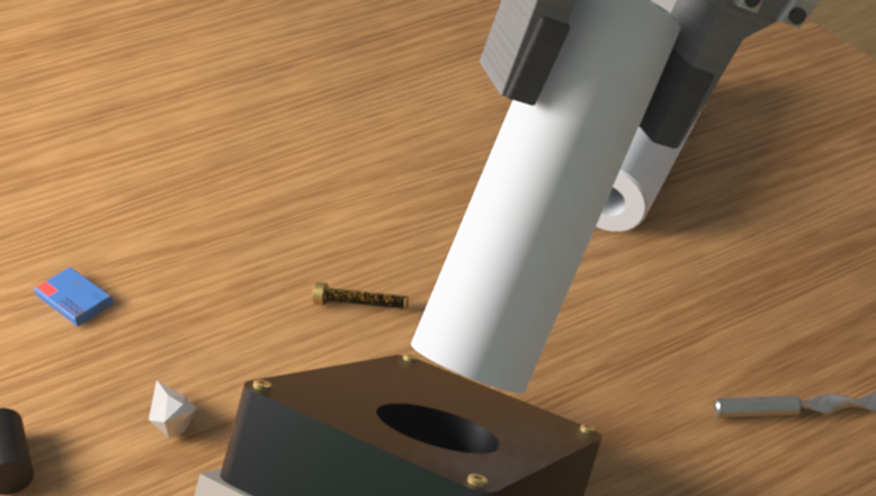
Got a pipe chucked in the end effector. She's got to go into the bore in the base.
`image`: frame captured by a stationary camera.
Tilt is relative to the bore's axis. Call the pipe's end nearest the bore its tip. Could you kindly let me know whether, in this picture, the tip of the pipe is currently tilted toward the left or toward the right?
The tip is tilted toward the left.
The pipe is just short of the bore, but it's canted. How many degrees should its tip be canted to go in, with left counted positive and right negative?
-6°
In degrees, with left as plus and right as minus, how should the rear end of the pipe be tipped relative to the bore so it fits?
+6°
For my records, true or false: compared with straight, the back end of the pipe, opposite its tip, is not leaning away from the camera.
False
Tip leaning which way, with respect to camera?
Toward the camera.
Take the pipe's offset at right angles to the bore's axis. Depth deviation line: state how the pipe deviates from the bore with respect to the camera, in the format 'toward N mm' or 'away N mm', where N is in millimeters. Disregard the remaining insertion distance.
toward 7 mm
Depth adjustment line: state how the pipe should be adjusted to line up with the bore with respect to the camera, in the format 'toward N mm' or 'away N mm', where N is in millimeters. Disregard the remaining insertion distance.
away 7 mm
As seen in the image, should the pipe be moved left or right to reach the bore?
Left
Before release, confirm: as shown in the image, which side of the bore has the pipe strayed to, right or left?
Right
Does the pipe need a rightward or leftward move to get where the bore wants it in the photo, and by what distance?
Leftward, 3 mm
